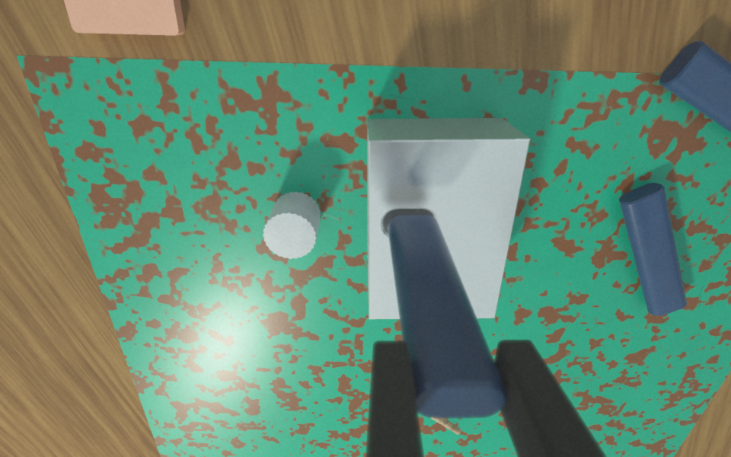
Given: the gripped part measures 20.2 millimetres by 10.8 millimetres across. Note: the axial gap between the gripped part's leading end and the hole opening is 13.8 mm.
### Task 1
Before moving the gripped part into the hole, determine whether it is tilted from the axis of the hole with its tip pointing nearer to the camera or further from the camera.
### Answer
Further
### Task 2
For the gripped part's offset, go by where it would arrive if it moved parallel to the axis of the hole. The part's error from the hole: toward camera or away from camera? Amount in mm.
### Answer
Toward camera, 5.9 mm.
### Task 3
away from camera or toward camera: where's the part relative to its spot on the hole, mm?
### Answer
toward camera, 5.9 mm
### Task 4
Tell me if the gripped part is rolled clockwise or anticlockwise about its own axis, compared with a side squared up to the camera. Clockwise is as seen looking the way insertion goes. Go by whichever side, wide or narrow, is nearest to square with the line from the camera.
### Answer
Clockwise
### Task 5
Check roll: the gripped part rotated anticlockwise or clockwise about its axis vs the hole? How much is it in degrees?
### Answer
0.0°
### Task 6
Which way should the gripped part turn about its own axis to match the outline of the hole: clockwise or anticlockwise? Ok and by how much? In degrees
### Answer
0.0°
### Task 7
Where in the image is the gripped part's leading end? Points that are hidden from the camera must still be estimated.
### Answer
(412, 226)
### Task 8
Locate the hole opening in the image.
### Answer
(409, 223)
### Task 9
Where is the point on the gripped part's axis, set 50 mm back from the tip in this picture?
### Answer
(433, 304)
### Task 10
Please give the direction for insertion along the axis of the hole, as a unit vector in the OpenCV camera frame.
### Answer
[-0.01, -0.48, 0.88]
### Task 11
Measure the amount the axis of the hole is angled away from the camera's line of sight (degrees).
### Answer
28.7°
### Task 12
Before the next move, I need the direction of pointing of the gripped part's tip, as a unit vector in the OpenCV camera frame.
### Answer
[0.00, -0.44, 0.90]
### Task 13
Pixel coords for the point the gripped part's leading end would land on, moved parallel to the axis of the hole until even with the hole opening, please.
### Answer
(409, 211)
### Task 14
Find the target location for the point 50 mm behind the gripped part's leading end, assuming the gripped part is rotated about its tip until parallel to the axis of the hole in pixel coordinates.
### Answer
(433, 309)
